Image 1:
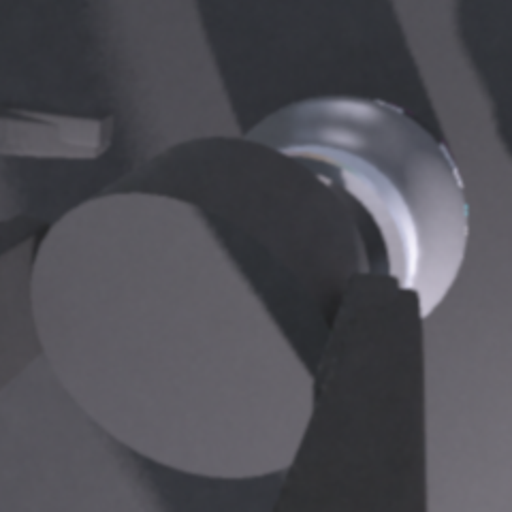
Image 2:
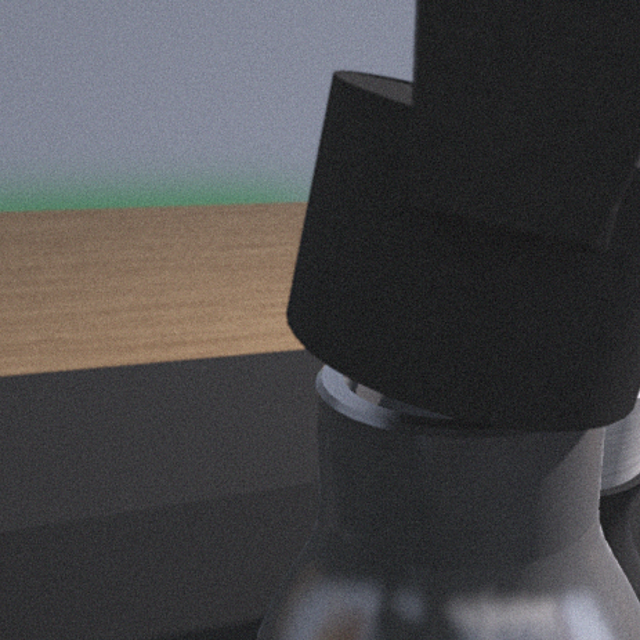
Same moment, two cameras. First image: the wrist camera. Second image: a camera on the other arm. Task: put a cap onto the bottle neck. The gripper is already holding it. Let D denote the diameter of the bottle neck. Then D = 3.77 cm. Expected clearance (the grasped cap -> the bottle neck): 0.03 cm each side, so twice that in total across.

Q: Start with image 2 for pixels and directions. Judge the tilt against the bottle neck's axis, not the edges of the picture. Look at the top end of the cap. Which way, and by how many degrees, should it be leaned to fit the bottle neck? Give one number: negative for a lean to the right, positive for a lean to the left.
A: +13°
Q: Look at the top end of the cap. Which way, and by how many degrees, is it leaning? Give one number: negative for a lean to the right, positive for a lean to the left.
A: -13°
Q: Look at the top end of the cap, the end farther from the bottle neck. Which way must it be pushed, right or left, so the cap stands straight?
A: Left
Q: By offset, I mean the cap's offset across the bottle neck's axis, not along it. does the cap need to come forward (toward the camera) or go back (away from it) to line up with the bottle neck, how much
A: back, 8.3 mm
